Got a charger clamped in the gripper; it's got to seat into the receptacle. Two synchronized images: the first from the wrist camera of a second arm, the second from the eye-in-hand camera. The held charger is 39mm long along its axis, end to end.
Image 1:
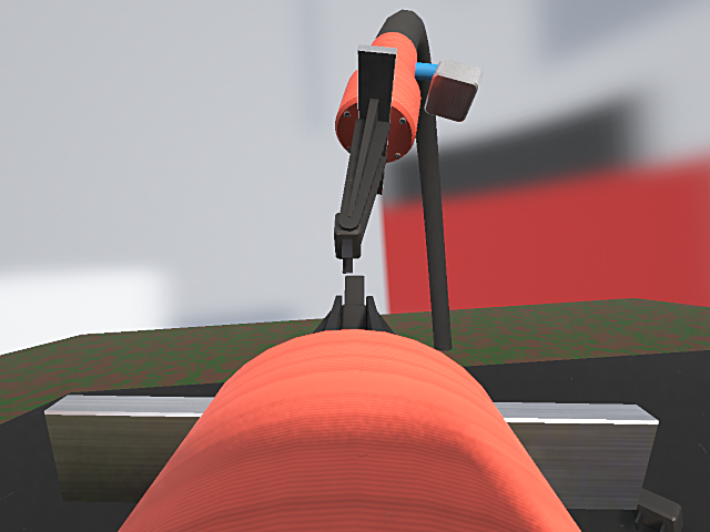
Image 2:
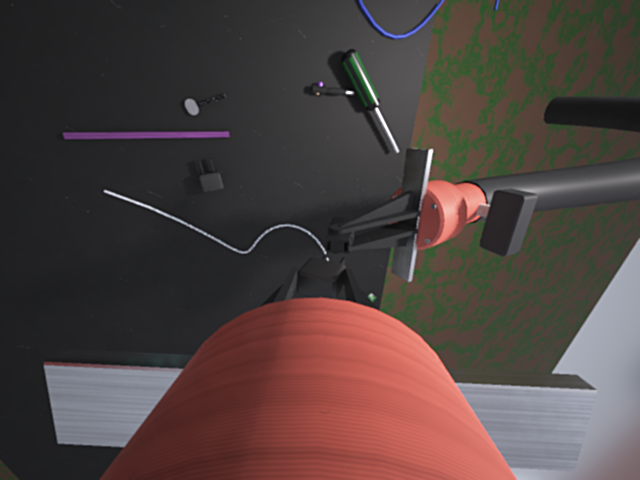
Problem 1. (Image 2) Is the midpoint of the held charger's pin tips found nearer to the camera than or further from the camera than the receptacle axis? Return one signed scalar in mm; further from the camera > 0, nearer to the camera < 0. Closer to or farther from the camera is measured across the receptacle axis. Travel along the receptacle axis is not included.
4

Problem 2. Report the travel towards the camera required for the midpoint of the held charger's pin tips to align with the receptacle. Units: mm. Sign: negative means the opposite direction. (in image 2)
4

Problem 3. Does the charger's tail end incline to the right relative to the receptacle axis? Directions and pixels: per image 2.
No

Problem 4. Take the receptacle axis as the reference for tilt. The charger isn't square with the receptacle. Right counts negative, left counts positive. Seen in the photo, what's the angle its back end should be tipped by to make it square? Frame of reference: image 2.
-10°
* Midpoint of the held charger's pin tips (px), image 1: (347, 265)
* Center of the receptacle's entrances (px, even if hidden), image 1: (354, 283)
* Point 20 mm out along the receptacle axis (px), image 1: (355, 255)
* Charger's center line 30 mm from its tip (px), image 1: (348, 233)
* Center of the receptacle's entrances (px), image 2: (337, 246)
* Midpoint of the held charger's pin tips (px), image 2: (335, 259)
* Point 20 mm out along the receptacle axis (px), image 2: (334, 258)
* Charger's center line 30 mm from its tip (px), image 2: (320, 281)
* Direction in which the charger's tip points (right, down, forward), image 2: [0.35, -0.35, 0.87]
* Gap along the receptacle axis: 12 mm
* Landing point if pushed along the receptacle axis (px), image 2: (337, 251)
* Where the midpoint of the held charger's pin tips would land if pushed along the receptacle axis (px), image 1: (346, 283)
